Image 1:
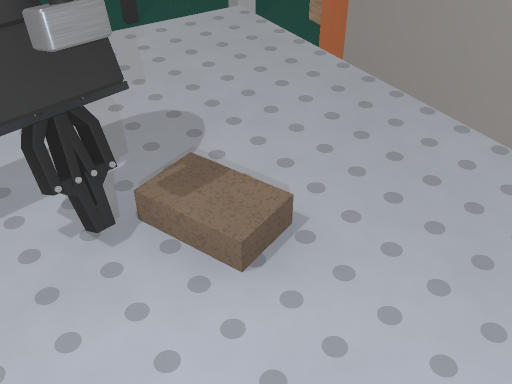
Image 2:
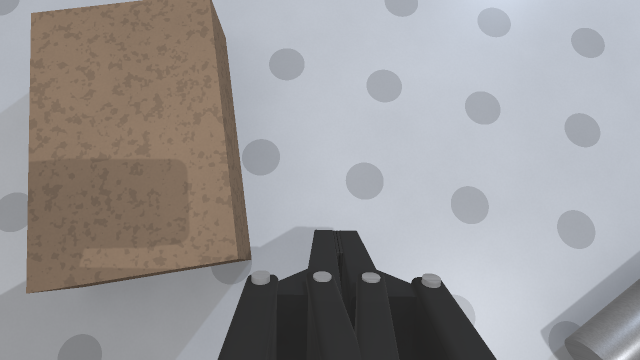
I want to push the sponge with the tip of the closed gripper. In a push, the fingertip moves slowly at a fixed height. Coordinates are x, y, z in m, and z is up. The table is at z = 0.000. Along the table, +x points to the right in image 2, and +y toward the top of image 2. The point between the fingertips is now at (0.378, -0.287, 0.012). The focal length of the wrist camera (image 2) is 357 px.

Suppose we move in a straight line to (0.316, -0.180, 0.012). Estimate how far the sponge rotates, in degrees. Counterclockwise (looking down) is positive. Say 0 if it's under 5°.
14
